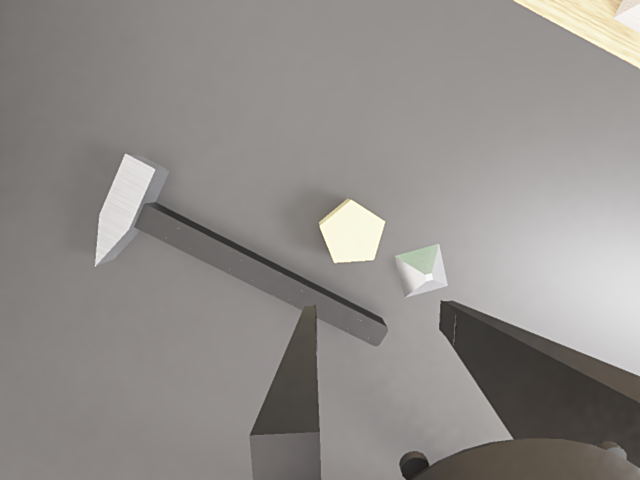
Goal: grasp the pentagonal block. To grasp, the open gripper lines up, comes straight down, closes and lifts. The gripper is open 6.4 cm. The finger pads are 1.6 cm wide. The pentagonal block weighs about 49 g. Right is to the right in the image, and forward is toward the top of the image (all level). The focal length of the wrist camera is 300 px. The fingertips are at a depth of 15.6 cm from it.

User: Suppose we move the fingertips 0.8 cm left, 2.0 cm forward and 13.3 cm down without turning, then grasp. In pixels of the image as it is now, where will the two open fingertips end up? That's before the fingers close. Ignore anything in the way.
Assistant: (304, 236) and (372, 234)

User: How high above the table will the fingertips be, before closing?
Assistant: 0.8 cm

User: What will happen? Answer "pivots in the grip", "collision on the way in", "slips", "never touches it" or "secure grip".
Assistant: collision on the way in

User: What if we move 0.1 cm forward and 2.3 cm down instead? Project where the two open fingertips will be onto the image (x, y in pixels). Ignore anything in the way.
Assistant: (315, 300) and (423, 296)

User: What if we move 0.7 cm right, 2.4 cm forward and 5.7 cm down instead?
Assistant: (325, 249) and (417, 246)

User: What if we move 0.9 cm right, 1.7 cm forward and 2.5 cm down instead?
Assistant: (331, 273) and (438, 269)

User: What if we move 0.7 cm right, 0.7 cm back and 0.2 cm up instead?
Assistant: (330, 333) and (453, 328)
